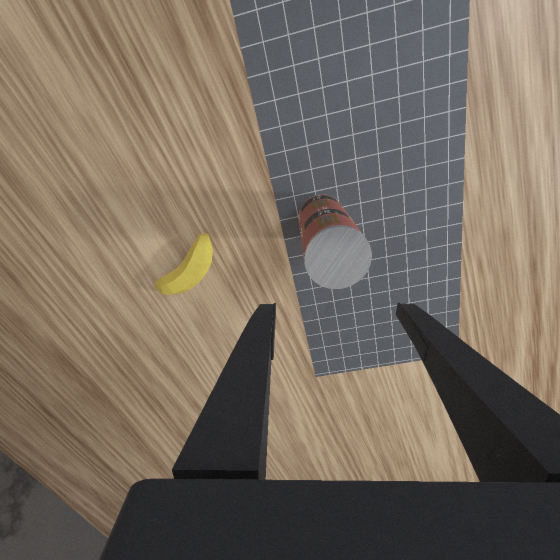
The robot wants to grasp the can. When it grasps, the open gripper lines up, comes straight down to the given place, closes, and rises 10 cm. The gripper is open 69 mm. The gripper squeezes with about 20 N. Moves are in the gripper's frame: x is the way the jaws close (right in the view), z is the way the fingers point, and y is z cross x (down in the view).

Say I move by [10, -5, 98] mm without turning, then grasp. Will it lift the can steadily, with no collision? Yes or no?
Yes

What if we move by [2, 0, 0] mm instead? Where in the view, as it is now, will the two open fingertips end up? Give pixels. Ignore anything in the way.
[279, 308] and [400, 308]

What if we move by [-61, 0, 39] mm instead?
[189, 279] and [288, 279]
